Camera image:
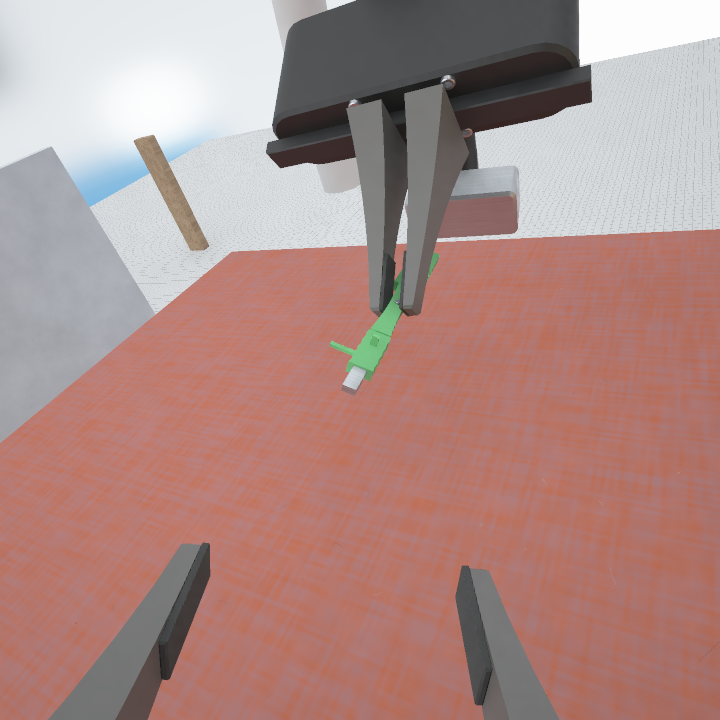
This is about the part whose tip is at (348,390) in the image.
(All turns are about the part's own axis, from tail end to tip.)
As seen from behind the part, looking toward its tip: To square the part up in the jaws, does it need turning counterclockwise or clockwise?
clockwise
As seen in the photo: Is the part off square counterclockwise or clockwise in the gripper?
clockwise
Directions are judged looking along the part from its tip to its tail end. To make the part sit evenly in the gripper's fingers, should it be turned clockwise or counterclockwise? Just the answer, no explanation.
counterclockwise
